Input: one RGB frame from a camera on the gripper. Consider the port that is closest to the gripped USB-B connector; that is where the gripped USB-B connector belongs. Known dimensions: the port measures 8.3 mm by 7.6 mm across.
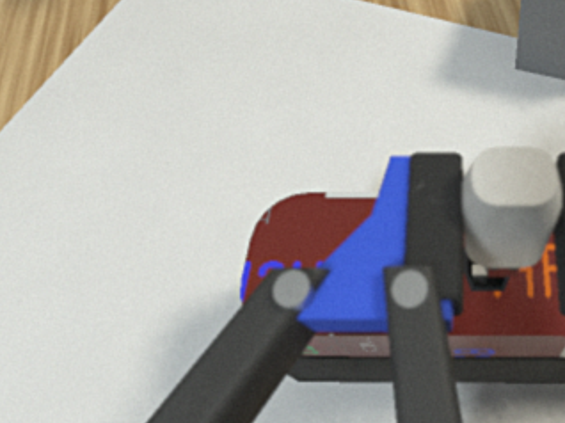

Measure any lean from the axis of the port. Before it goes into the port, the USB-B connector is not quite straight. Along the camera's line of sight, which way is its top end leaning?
Toward the camera
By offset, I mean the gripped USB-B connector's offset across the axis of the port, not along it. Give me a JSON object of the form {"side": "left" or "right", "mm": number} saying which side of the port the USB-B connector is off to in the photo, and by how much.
{"side": "right", "mm": 2.7}
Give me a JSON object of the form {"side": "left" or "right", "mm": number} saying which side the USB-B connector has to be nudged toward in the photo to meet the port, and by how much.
{"side": "left", "mm": 2.7}
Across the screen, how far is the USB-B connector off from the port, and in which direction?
2.7 mm to the right
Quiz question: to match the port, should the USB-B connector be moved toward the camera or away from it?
Away from it
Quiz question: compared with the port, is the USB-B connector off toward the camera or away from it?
Toward it
